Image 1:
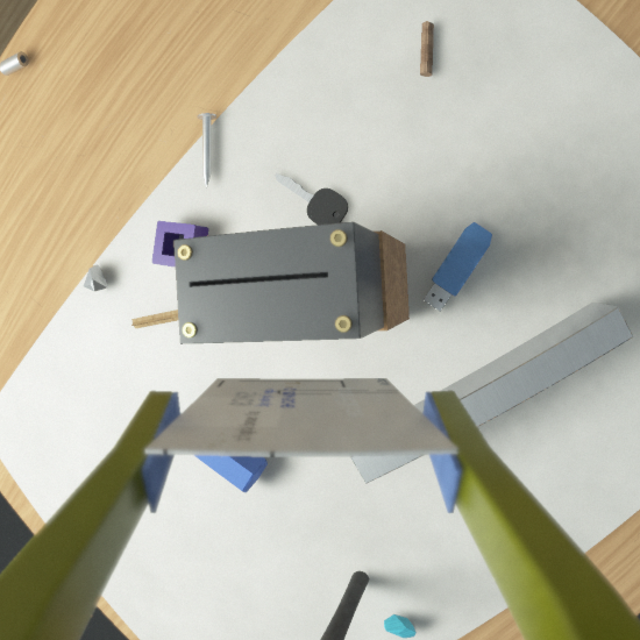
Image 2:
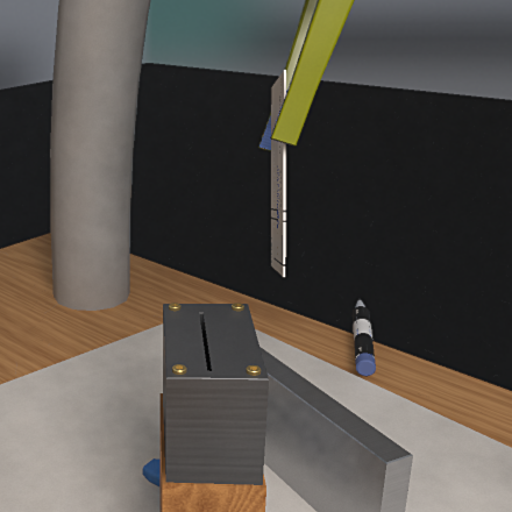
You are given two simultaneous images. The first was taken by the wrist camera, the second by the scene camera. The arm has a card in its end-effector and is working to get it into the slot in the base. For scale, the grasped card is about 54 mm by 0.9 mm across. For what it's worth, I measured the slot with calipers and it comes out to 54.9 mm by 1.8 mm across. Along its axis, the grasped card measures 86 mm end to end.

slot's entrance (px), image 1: (255, 279)
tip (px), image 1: (301, 379)
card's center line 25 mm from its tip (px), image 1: (301, 393)
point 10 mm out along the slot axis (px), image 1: (244, 279)
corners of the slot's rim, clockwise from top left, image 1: (191, 281), (326, 272), (326, 277), (191, 286)
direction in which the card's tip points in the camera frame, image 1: [0.00, -0.05, 1.00]
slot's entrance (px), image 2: (205, 339)
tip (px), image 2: (277, 271)
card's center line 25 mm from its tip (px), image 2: (277, 216)
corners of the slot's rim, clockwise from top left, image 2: (199, 313), (203, 313), (211, 369), (207, 369)
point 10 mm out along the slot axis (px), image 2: (205, 319)
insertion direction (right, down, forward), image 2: [0.05, 0.92, 0.38]
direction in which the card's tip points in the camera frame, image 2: [0.02, 1.00, 0.09]
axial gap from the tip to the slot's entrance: 23 mm
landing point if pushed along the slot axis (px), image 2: (274, 317)
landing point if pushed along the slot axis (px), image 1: (321, 369)

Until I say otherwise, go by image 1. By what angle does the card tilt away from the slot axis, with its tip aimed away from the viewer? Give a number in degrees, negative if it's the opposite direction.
17

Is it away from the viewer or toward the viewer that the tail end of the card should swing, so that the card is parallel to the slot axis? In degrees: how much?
away, 17°

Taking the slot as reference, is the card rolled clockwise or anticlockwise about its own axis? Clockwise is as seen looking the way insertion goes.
clockwise

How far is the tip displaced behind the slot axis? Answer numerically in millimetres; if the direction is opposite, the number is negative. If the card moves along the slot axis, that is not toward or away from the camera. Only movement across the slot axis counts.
-17

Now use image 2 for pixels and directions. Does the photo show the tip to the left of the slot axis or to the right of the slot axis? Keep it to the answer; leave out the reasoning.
right

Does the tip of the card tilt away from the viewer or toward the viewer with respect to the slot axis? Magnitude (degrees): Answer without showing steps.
toward, 17°

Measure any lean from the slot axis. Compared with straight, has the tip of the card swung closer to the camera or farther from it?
closer

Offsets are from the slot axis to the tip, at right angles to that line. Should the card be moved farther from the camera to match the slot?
No
